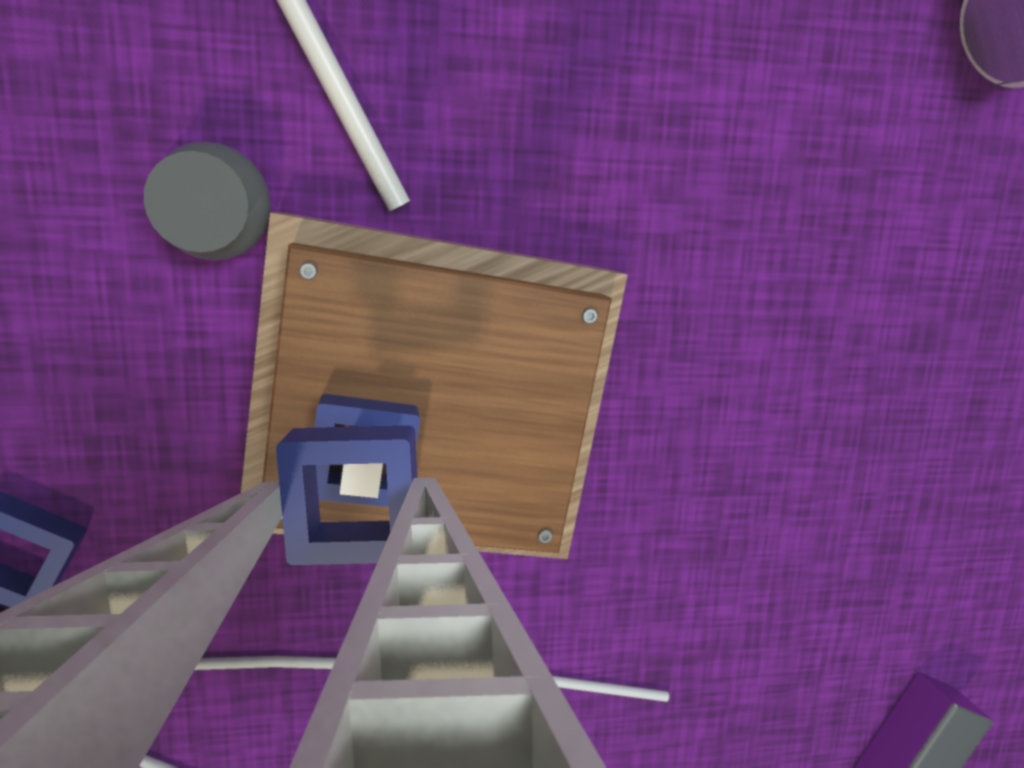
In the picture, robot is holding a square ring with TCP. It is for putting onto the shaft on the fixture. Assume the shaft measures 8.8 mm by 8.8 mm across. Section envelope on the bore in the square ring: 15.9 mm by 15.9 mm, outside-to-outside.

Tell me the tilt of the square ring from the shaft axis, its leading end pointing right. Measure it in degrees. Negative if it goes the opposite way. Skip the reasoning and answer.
8

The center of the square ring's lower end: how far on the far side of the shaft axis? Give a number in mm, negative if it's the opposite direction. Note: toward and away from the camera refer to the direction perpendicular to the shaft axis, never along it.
-5.9

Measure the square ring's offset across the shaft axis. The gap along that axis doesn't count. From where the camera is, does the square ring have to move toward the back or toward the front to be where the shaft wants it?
back

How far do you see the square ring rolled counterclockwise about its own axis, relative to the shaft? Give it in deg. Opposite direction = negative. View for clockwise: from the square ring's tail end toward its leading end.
11

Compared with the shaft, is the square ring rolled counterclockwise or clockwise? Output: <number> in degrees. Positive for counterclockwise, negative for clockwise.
11
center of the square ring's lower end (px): [356, 485]
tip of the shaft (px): [361, 478]
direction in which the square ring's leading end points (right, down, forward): [-0.02, -0.23, 0.97]
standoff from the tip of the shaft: 18.9 mm
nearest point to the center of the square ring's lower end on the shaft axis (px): [358, 512]
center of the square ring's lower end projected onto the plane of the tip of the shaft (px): [359, 454]
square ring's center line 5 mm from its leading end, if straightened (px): [355, 494]
